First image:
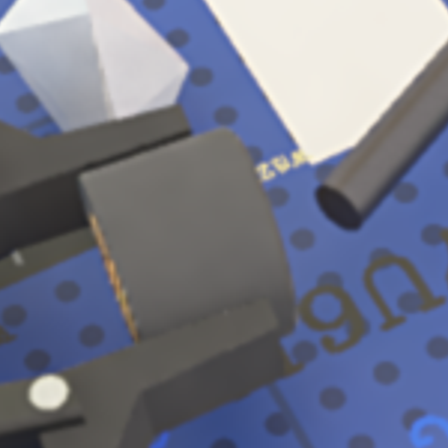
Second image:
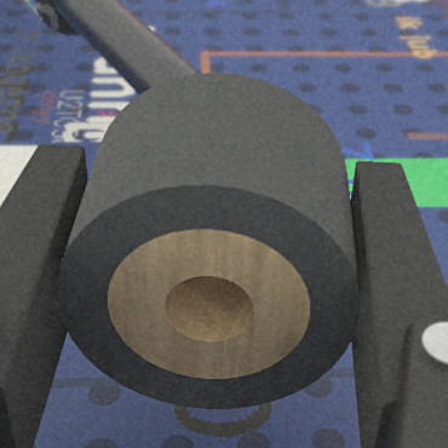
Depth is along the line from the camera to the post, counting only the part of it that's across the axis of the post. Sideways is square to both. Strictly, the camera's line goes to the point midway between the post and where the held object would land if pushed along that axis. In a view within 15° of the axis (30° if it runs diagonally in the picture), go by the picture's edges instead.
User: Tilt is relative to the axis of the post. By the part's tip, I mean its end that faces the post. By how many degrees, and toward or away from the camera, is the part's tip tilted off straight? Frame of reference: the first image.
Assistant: 16 degrees, toward the camera.
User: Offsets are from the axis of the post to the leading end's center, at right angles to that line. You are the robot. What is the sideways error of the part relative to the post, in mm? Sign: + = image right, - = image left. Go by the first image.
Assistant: -5.7 mm
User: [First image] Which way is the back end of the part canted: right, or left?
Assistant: It's canted left.
